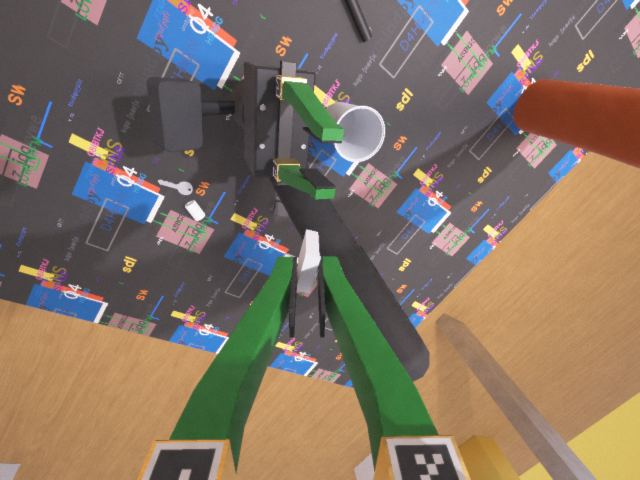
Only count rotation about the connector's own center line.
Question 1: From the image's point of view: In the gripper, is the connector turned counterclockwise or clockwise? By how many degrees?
13° clockwise
